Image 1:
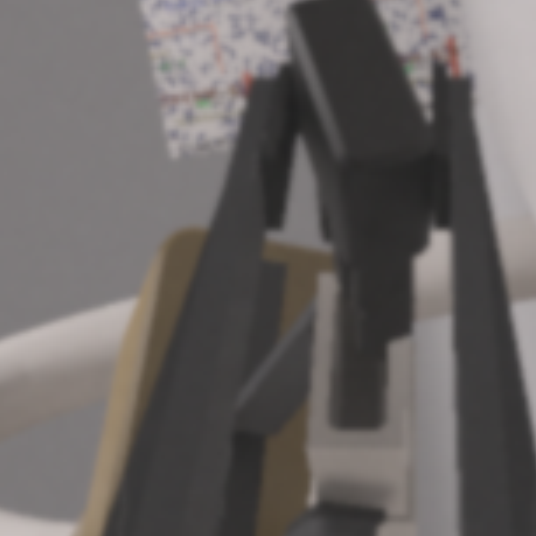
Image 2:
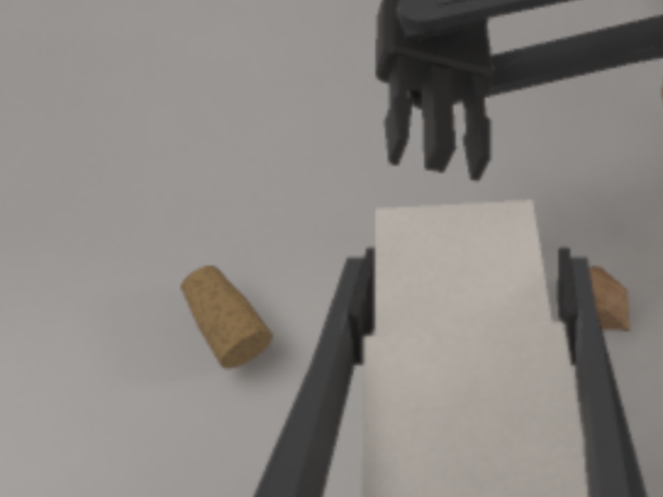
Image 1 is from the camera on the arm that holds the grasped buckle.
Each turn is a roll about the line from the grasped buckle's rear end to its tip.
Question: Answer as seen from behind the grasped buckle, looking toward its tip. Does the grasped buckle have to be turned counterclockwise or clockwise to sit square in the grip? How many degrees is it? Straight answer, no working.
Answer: Clockwise, 20°
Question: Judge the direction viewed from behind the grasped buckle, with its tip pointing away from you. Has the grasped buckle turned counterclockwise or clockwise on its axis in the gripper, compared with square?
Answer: Counterclockwise
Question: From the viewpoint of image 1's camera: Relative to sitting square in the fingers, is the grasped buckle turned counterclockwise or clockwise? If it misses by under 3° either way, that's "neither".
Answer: Counterclockwise
